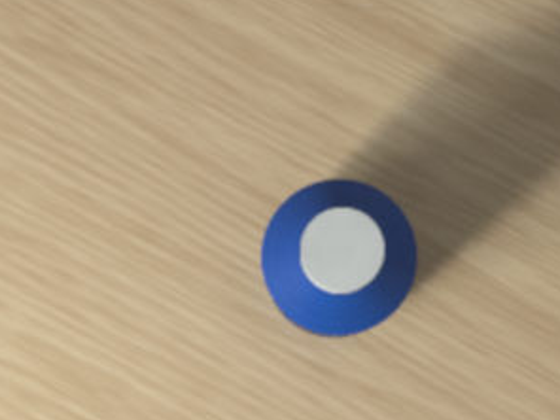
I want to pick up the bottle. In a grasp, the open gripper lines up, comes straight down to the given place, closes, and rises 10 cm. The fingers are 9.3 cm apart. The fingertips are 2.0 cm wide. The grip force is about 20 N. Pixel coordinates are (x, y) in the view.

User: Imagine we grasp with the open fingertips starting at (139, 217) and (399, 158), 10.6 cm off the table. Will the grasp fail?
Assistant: Yes
